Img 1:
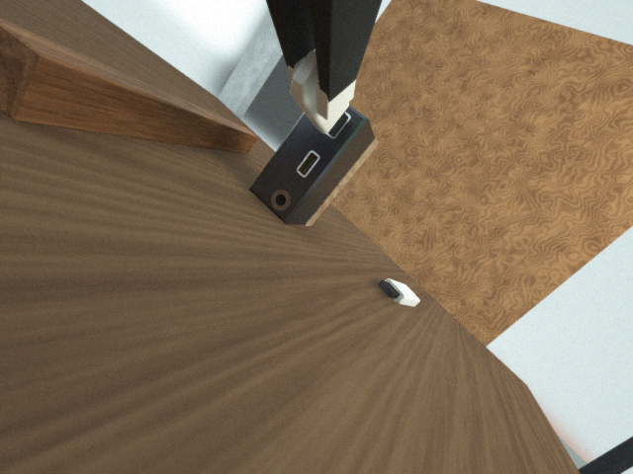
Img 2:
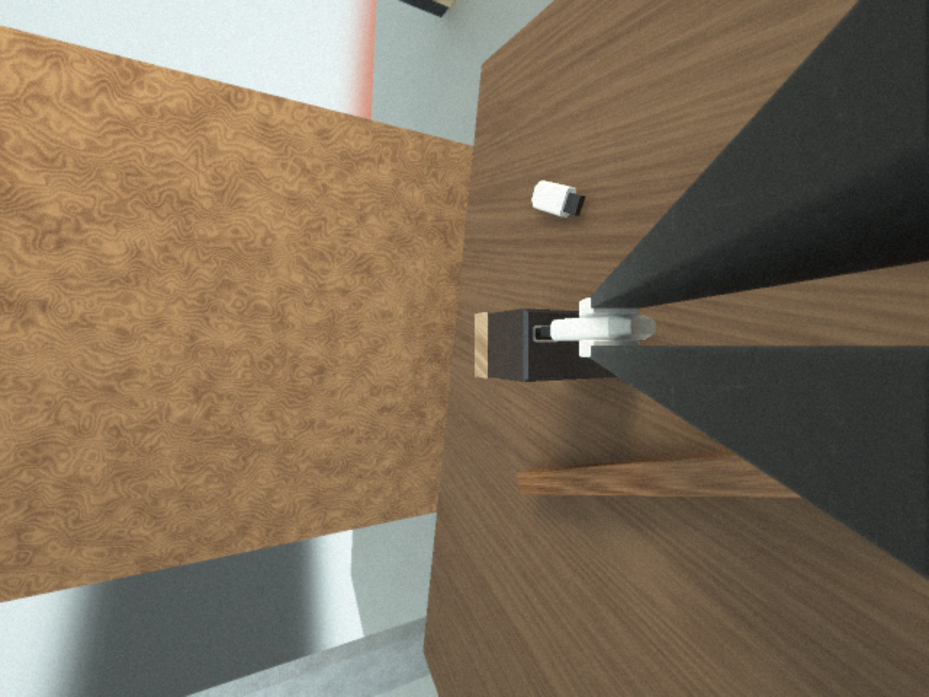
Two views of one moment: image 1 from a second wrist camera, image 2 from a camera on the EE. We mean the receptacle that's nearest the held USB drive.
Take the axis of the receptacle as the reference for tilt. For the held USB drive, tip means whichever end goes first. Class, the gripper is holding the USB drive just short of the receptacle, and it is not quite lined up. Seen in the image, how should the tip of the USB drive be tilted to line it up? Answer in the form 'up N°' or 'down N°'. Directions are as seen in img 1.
up 1.7°
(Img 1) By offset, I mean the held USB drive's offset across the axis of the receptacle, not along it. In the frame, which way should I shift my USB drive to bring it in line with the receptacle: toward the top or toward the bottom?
top
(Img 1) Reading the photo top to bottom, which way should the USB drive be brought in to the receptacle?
Toward the top
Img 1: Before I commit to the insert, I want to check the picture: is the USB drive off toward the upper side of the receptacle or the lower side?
It's off toward the lower side in the picture.
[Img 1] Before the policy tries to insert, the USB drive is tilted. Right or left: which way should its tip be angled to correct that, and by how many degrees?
Right, 1.6 degrees
